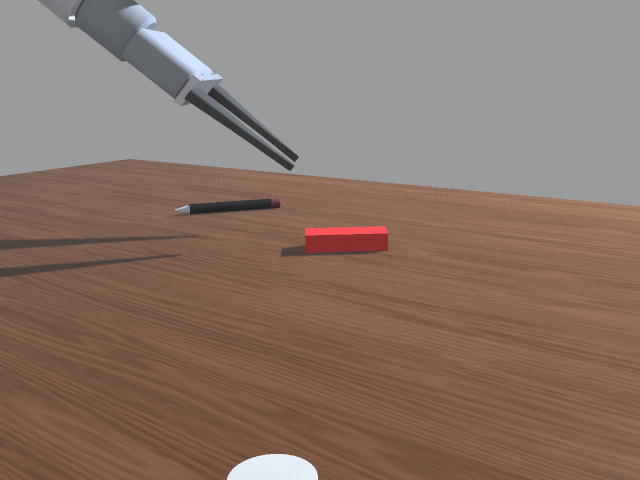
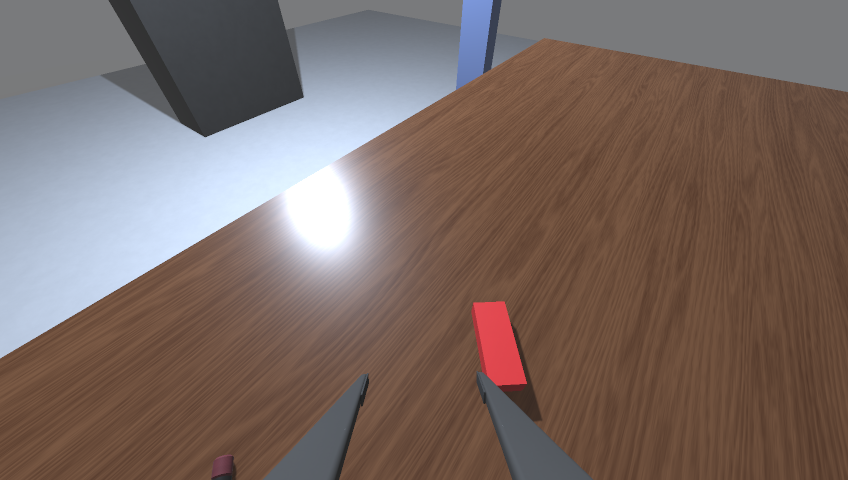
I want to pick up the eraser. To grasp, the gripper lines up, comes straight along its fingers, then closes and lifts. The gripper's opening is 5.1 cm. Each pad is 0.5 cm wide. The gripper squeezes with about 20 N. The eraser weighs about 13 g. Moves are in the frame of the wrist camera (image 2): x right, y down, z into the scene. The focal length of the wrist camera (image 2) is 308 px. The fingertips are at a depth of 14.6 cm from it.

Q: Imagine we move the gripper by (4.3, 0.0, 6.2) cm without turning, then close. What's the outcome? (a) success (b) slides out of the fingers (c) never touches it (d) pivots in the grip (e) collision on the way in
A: a

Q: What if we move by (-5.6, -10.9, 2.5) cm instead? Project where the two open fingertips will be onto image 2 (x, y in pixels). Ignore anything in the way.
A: (276, 160) and (369, 160)

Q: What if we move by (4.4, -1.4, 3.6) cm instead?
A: (455, 326) and (541, 325)

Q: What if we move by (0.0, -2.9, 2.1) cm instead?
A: (375, 306) and (469, 305)

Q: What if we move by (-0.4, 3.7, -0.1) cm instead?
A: (359, 459) and (467, 456)

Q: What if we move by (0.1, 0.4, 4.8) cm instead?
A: (384, 350) and (465, 348)

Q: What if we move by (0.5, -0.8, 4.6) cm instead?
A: (389, 331) and (471, 330)

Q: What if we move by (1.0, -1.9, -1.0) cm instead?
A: (387, 344) and (502, 343)

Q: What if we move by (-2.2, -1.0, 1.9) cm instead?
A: (334, 342) and (429, 341)
